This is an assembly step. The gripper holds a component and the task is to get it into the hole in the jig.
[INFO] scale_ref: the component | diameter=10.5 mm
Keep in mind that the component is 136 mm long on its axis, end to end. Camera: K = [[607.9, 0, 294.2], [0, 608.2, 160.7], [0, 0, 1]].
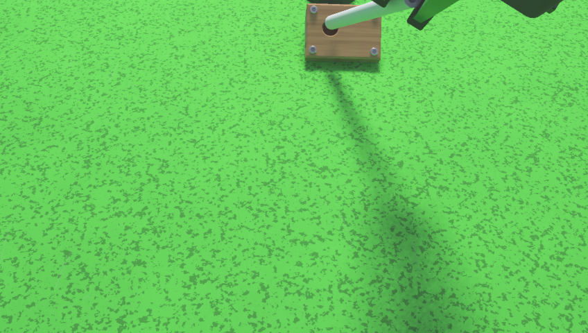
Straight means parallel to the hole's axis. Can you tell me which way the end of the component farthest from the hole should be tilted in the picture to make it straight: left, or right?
Left

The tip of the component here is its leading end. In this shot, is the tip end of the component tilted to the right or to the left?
It's tilted to the left.

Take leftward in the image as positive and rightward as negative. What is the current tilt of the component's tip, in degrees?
17°

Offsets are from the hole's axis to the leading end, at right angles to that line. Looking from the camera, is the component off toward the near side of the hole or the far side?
Far side

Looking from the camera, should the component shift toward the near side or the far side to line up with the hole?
Near side

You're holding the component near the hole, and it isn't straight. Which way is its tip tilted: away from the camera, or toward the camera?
away

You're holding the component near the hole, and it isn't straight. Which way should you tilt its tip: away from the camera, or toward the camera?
toward

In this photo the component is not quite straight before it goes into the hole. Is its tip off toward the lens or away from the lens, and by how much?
Away from the lens, 5°
